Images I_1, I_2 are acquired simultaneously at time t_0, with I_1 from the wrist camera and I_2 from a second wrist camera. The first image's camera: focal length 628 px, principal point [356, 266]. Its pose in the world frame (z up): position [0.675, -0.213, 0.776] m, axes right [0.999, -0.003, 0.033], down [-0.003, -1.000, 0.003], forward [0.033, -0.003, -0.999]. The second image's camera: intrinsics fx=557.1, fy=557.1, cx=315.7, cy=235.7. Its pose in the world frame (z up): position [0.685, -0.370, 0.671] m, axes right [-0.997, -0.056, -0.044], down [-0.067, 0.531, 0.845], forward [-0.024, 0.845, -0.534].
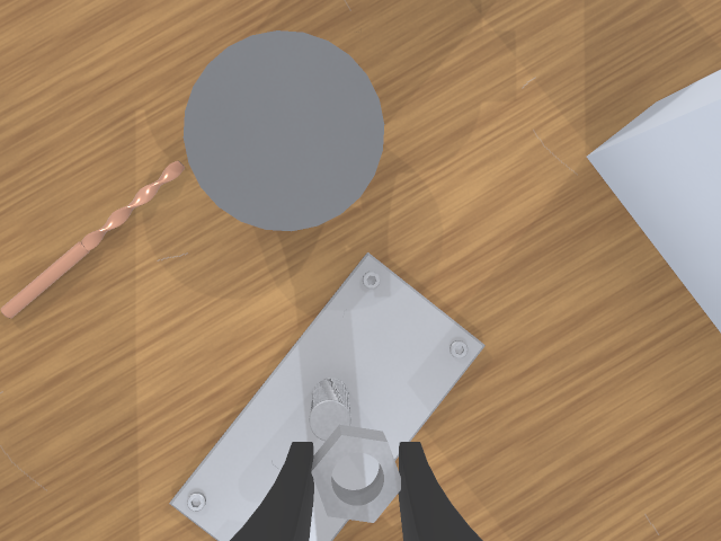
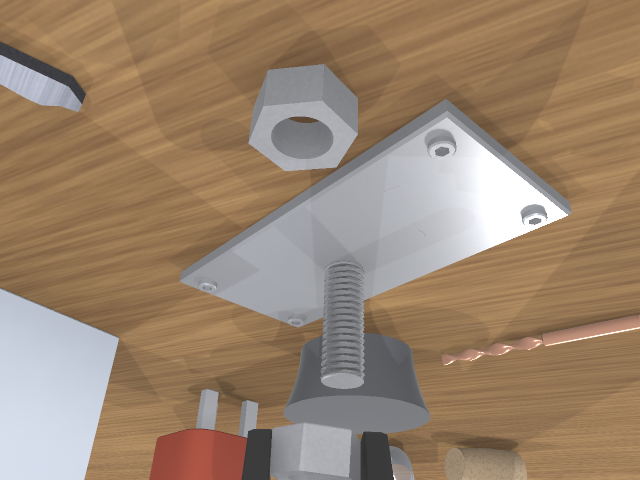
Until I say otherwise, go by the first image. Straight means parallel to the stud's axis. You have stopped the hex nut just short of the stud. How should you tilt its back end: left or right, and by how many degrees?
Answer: Left, 3°
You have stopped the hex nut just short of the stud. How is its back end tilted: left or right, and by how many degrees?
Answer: Right, 3°
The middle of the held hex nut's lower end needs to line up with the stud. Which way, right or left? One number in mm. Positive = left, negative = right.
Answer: 5.0
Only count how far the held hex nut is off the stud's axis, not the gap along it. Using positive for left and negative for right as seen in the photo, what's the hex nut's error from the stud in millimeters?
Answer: -5.0 mm
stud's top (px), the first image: [329, 421]
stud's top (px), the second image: [342, 382]
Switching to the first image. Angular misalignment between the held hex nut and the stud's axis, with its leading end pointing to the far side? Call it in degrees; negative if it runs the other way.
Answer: 0
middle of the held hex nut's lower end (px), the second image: [318, 434]
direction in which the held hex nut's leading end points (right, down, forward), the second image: [0.09, -0.84, 0.53]
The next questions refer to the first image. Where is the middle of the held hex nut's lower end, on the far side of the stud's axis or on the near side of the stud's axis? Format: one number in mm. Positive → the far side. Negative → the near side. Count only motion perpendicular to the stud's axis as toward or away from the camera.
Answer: 6.3
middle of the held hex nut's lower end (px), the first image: [354, 465]
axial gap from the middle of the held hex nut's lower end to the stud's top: 12.7 mm
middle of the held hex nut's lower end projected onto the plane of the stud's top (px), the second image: [320, 372]
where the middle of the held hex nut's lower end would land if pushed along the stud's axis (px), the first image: [352, 447]
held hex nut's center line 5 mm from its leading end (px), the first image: [356, 473]
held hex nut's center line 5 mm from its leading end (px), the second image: [315, 460]
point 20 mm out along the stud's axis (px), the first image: [329, 446]
